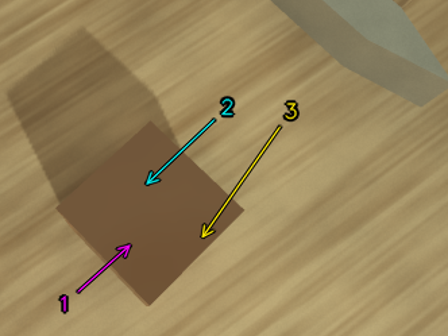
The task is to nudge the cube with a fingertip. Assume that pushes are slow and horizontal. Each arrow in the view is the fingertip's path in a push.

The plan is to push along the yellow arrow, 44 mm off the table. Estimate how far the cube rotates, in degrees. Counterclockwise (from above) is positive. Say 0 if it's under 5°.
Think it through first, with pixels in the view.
The push goes from [279, 126] to [202, 236].
In the view, it goes mostly down.
The center of mass is at [148, 221]. Projected to the push's height, it's at [149, 211].
The push's line passes right of the center of mass.
Pushing down, right of the center of mass, turns it clockwise.
Answer: -29
